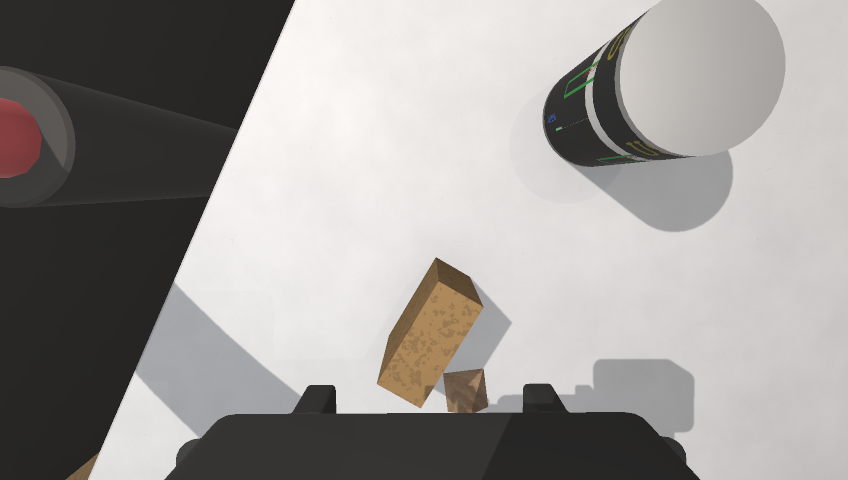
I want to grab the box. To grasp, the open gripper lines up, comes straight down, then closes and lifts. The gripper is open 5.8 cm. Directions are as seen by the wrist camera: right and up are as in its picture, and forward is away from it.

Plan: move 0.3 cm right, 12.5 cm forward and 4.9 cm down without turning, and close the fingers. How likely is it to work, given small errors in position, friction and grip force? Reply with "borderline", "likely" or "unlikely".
unlikely

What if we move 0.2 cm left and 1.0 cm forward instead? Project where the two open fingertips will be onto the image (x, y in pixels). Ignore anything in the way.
[336, 398] and [510, 397]

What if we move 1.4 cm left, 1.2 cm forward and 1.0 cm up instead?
[303, 365] and [474, 364]
